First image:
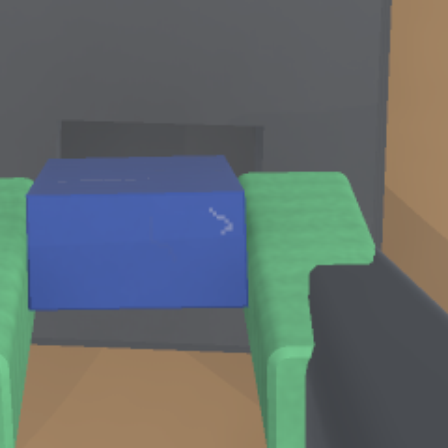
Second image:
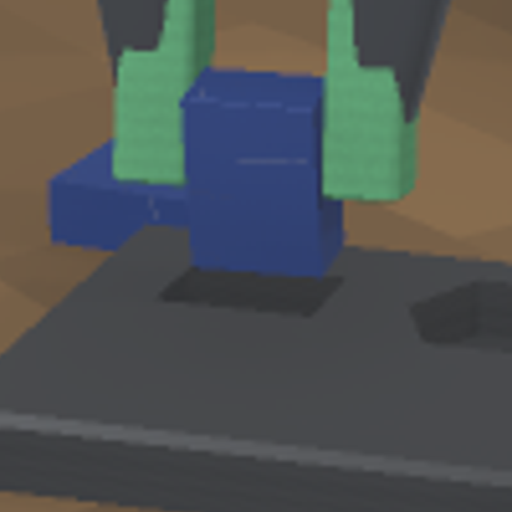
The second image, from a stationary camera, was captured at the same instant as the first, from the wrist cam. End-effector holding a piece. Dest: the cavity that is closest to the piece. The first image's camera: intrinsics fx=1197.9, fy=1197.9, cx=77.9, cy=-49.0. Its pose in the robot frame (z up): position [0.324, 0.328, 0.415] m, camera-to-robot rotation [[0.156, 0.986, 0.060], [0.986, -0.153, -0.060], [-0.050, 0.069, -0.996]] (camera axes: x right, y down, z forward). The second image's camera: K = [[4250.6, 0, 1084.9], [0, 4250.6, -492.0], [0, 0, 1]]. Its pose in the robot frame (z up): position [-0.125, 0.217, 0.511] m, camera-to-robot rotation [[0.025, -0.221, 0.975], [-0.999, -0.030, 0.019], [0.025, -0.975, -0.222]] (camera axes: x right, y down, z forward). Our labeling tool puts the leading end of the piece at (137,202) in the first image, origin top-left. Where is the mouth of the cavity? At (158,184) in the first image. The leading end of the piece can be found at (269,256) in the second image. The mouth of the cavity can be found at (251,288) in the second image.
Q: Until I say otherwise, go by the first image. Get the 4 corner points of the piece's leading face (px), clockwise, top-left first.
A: (48,158), (223,155), (226,247), (51,250)
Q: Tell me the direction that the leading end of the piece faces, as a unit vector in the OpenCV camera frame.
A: [0.05, 0.05, 1.00]
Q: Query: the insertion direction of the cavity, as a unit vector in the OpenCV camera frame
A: [0.05, -0.07, 1.00]
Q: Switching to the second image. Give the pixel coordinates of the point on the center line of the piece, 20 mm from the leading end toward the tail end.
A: (259,108)
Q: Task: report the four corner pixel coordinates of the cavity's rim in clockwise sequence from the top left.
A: (154,299), (195,261), (347,278), (310,317)
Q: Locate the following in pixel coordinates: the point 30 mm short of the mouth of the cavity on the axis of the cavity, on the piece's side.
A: (247,55)
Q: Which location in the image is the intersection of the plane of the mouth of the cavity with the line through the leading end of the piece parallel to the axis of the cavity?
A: (269,288)
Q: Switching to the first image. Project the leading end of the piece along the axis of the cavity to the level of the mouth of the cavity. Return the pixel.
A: (137,190)
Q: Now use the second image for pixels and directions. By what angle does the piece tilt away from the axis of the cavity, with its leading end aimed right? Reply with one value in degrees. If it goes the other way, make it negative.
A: 2.4
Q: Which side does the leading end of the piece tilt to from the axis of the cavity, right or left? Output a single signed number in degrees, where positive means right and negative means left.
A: 2.4
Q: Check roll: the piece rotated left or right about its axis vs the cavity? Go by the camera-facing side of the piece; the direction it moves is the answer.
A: Right
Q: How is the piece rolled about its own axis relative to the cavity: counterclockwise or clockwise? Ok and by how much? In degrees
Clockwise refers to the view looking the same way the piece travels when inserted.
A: Counterclockwise, 3.1°
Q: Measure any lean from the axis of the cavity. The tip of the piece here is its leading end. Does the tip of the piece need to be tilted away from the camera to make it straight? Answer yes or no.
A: no
